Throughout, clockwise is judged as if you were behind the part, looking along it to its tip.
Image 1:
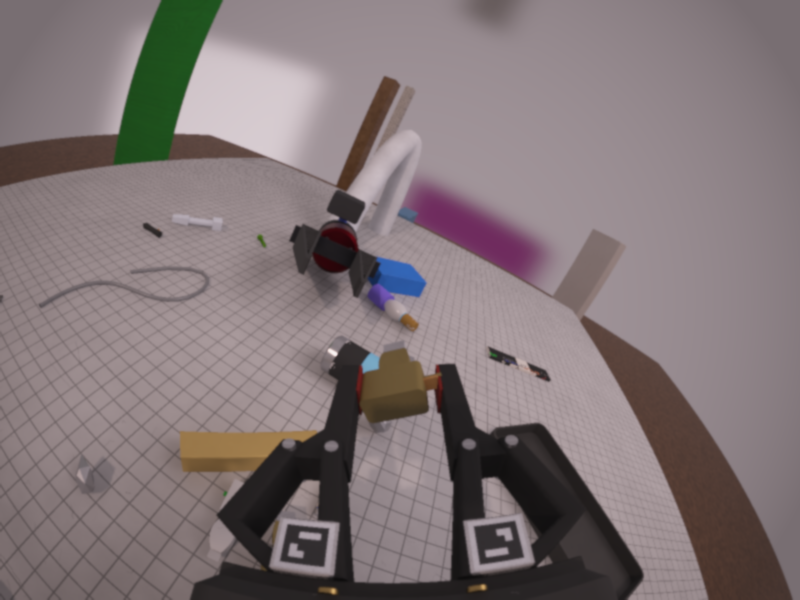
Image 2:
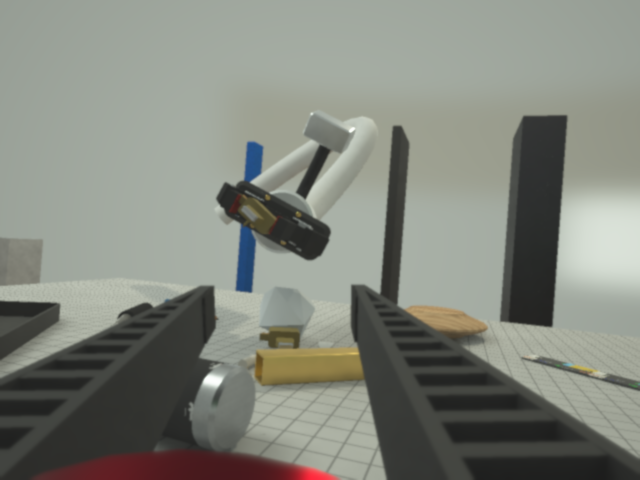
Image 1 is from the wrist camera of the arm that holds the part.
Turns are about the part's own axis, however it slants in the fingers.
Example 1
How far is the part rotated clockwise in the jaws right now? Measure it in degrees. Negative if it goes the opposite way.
-15

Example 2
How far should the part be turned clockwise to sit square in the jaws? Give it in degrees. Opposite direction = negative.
+15
